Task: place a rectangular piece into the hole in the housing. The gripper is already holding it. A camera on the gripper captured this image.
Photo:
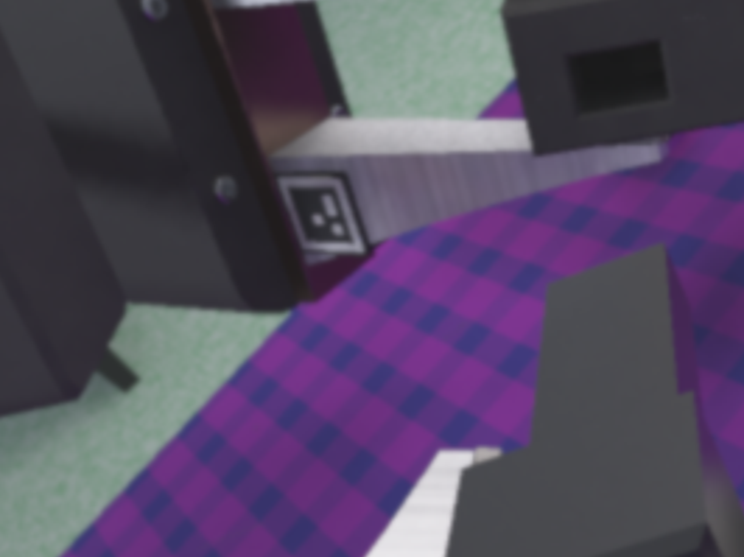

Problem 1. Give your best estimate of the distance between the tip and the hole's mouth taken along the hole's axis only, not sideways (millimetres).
65 mm

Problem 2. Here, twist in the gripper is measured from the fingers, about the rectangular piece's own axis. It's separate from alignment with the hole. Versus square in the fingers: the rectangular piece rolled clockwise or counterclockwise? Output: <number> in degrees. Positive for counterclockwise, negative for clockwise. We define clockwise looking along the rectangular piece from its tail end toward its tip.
22

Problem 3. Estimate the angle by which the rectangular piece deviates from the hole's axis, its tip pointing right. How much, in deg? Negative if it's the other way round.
-1

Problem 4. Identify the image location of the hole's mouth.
(619, 79)

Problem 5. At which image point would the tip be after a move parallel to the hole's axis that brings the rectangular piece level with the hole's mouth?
(623, 97)

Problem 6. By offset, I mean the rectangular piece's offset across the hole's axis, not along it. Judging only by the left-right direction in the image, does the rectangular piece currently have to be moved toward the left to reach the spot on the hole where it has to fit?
Yes

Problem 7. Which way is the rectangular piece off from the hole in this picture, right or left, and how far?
Right, 1 mm

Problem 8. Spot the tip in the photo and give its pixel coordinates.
(619, 294)

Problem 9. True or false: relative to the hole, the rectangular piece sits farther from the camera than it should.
True

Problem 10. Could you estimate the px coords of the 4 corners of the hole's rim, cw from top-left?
(567, 58), (660, 41), (669, 100), (579, 116)

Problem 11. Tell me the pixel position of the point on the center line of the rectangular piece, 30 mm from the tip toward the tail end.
(620, 463)

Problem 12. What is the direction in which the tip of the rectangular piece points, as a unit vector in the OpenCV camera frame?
[-0.01, -0.53, 0.85]

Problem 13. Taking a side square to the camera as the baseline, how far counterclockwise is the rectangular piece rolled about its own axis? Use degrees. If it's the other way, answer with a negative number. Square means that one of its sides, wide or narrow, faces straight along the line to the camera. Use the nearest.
21

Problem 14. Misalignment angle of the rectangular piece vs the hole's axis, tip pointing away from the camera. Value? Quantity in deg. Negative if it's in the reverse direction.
0

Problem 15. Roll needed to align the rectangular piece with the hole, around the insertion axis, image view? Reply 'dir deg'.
cw 11

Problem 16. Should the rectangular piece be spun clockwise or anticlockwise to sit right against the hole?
clockwise

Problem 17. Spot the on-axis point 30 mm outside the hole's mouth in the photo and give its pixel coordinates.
(616, 149)
